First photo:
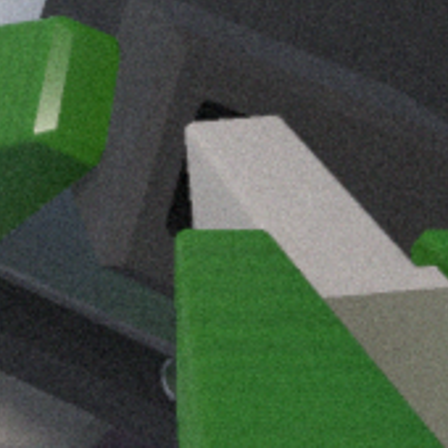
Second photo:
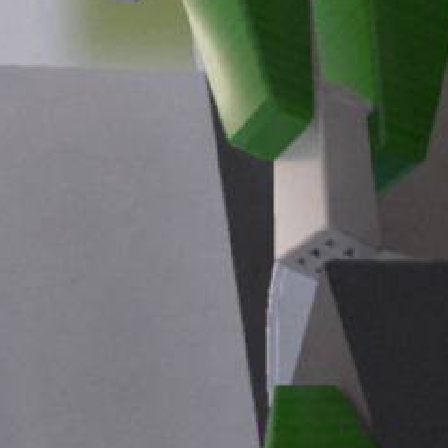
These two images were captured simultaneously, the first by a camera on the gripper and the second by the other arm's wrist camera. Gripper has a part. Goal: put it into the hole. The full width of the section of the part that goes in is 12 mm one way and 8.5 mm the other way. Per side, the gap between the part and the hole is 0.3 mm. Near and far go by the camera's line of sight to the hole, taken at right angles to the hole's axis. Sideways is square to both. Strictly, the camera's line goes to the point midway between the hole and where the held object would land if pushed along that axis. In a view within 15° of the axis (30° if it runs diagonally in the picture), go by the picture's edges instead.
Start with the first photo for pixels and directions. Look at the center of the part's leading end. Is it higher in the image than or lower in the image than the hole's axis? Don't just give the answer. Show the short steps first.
Leading end at (238, 187), hole at (231, 185)
Gap along the axis ≈ 8.9 mm
Pushed straight in, it lands at (210, 150)
Its miss has a component of 33.9 px up in the image
Scale that way ≈ 11.89 px/mm
Offset = 33.9 / 11.89 = 2.9 mm
Final answer: Higher
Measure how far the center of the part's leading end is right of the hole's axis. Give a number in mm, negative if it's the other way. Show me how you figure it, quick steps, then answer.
Leading end at (238, 187), hole at (231, 185)
Gap along the axis ≈ 8.9 mm
Pushed straight in, it lands at (210, 150)
Its miss has a component of 17.8 px left
Scale that way ≈ 11.28 px/mm
Offset = 17.8 / 11.28 = 1.6 mm
Final answer: -1.6
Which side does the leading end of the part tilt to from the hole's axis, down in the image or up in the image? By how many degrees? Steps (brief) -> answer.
Leading end at (238, 187)
10 mm back along its center line: (296, 264)
If it were straight, that would be at (276, 237)
The difference has a component of 27.3 px down in the image
At about 14.54 px/mm, that's 27.3 / 14.54 = 1.9 mm
Its tail end leans asin(1.9 / 10) = 11° that way, so its leading end points up in the image
Final answer: Up, 11°
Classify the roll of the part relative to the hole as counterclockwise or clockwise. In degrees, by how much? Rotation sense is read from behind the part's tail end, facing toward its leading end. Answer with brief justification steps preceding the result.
Across its leading end, its midline runs from (189, 192) to (288, 183)
Matched to the hole, that would run from (192, 170) to (285, 205)
So it's rolled about 25° counterclockwise
Final answer: Counterclockwise, 25°
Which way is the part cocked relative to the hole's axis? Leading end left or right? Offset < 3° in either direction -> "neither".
Left
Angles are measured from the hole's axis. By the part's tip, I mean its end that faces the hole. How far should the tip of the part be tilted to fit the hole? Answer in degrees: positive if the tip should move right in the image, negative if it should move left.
+8°
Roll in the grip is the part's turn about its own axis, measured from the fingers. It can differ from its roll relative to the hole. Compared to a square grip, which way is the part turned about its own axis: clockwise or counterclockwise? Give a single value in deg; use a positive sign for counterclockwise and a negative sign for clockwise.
+5
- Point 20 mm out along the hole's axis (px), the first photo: (307, 287)
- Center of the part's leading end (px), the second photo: (327, 257)
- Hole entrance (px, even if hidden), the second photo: (373, 315)
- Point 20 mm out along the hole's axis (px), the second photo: (325, 176)
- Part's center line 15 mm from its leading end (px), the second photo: (320, 157)
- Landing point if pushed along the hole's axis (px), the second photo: (349, 325)
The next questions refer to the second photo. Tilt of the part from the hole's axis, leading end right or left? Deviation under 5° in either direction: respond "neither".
Left
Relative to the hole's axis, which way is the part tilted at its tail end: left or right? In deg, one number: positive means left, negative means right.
-13
